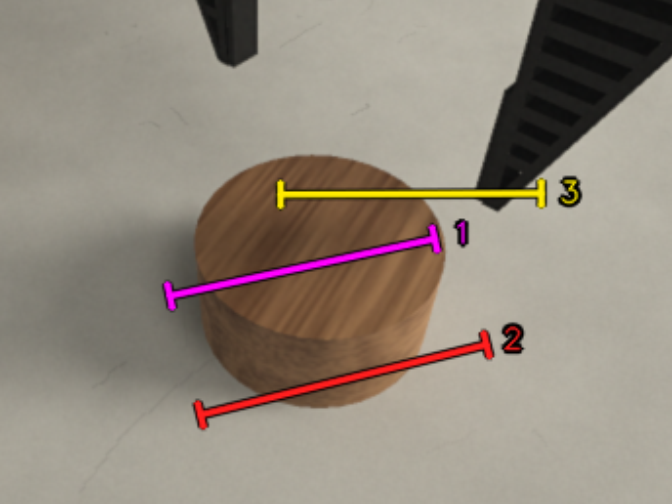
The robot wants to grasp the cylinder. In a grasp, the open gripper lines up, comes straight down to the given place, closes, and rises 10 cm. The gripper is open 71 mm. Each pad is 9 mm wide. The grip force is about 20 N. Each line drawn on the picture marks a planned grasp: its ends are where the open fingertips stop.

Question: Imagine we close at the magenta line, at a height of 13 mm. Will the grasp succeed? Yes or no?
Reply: Yes
